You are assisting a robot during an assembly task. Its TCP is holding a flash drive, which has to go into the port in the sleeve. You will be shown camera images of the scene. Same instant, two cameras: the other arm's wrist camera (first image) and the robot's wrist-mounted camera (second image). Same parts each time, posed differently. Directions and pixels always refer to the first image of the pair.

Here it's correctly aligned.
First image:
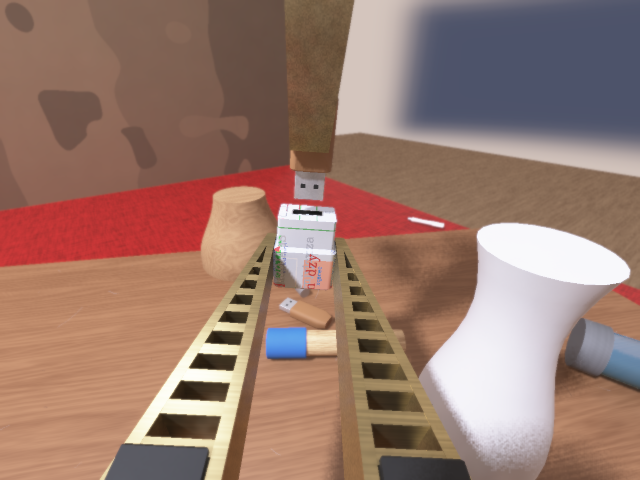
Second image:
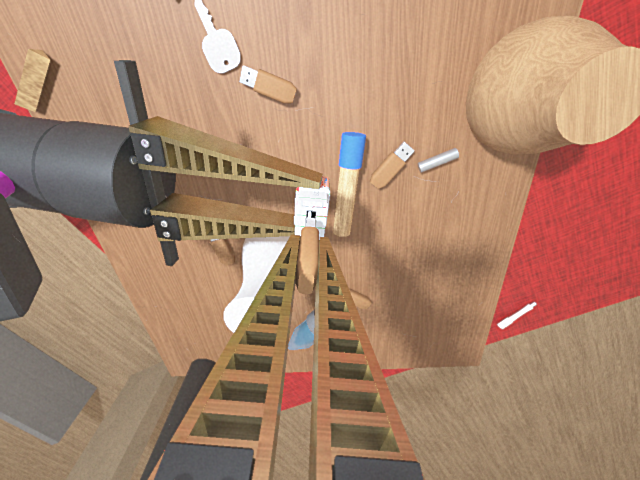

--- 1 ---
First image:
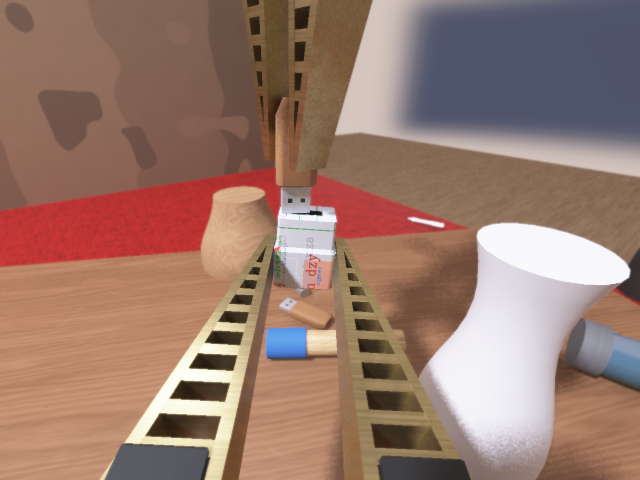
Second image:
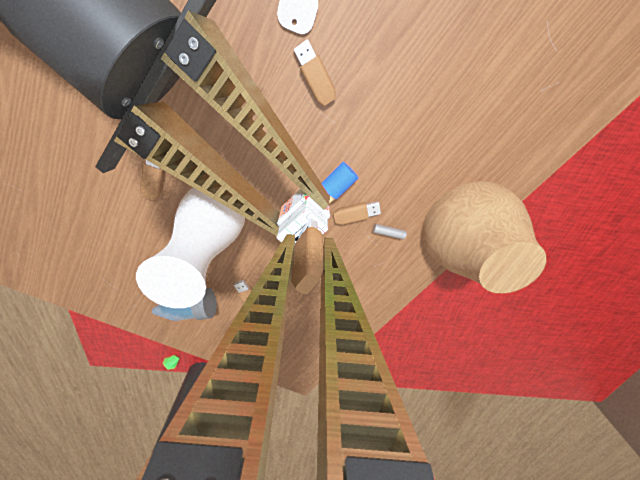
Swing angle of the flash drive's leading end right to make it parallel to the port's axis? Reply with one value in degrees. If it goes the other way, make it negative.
-1.1
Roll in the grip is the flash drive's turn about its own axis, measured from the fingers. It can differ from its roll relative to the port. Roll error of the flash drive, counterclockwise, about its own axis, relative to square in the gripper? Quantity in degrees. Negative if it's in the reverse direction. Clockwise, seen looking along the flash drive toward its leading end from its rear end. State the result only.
-28.9
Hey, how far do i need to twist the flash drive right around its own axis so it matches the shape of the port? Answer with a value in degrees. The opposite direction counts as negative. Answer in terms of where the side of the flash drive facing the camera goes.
-10.6
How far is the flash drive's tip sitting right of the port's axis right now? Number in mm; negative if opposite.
-5.3
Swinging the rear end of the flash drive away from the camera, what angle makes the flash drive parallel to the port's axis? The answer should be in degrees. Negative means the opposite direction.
-1.2
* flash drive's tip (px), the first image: (295, 211)
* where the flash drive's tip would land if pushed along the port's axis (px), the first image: (295, 212)
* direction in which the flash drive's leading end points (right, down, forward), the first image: [-0.05, 0.90, 0.44]

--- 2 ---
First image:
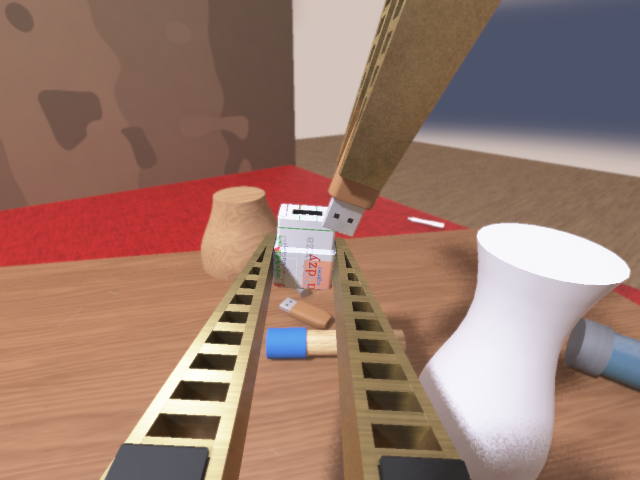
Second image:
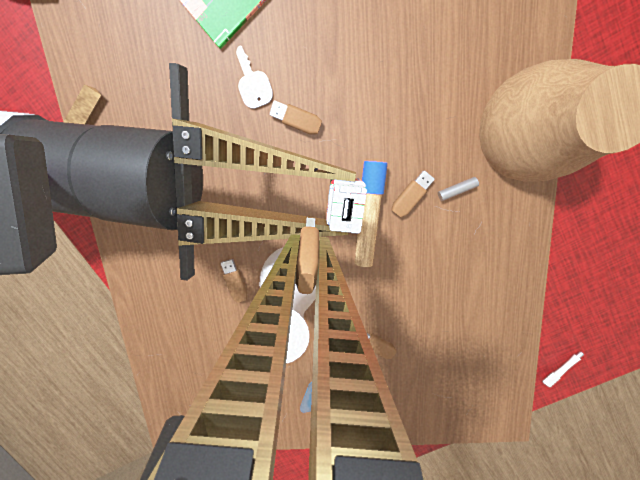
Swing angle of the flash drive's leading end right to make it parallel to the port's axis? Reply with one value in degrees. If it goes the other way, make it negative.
15.7
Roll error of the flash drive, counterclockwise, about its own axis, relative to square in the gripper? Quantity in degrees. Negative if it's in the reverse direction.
0.0
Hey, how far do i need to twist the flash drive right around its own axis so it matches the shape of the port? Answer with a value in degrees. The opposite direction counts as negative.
0.0
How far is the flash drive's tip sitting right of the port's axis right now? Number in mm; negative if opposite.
12.4
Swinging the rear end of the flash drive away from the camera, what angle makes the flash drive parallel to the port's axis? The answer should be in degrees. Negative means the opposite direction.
-2.8
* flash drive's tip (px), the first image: (337, 229)
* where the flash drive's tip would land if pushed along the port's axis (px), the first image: (336, 233)
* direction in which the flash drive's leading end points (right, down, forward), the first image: [-0.34, 0.85, 0.41]

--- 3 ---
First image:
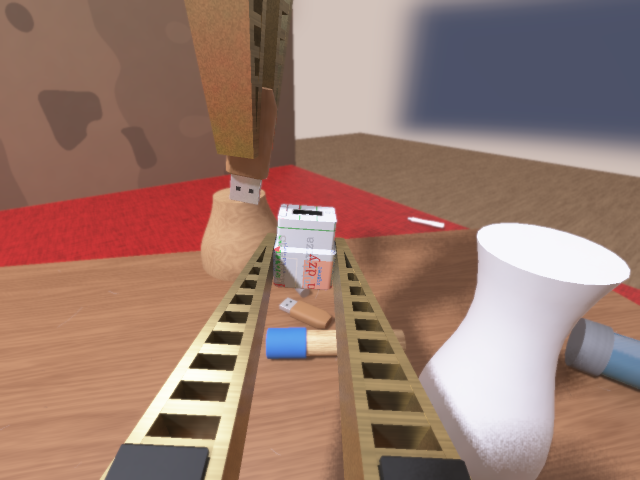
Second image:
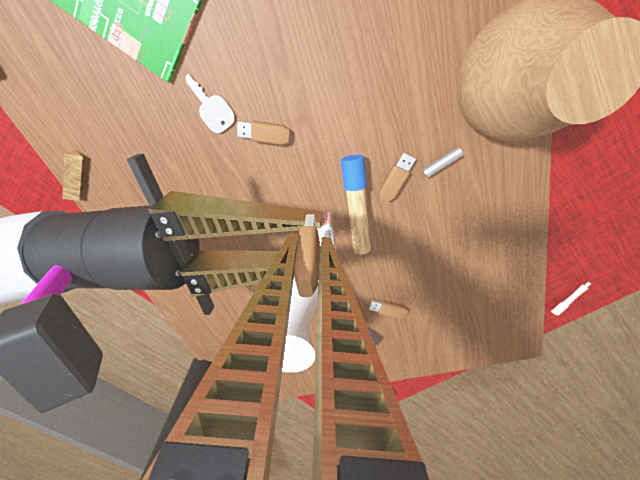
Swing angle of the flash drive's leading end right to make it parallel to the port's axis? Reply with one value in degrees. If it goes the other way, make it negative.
7.4
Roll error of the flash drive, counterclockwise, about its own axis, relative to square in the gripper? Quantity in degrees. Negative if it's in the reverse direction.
13.0
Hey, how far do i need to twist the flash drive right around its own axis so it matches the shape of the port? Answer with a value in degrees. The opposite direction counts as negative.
0.5
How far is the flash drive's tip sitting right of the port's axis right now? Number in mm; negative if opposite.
-26.9
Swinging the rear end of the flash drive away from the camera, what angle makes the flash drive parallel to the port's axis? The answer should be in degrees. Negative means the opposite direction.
4.0
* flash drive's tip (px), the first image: (244, 200)
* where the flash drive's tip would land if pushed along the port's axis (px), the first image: (244, 208)
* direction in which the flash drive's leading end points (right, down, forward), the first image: [-0.20, 0.84, 0.50]

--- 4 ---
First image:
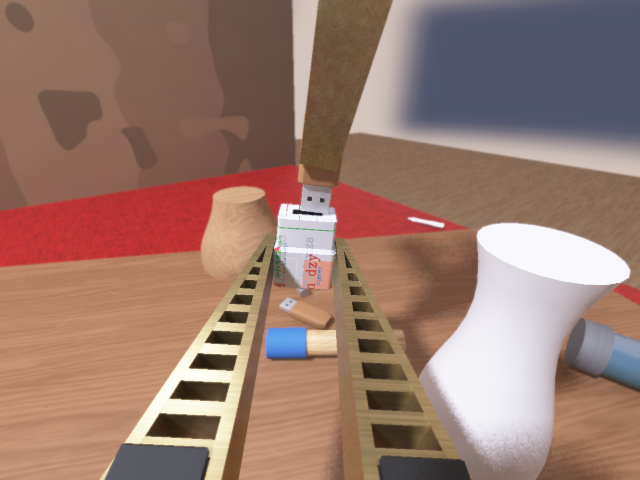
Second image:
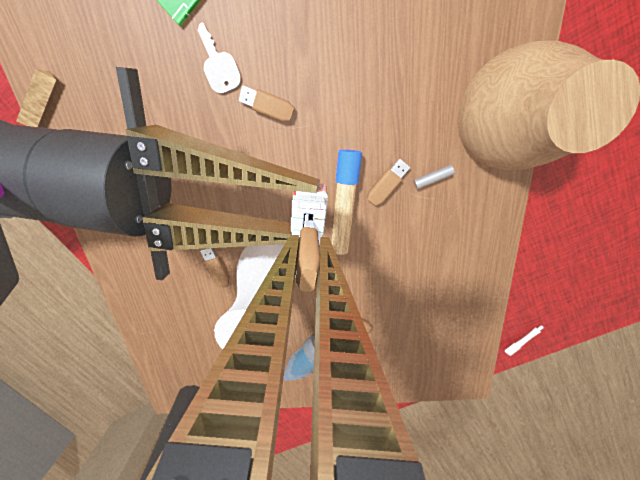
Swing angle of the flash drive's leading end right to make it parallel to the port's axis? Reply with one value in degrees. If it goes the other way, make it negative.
2.3
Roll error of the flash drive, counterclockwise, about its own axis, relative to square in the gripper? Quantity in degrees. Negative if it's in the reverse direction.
-3.0
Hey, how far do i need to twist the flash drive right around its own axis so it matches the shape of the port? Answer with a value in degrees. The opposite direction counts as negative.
2.9
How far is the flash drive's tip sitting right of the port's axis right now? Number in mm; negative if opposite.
2.9
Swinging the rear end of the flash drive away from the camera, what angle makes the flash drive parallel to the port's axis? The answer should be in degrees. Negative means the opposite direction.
-2.5
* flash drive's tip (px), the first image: (314, 210)
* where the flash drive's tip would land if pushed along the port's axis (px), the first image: (314, 213)
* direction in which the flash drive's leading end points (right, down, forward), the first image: [-0.11, 0.90, 0.42]
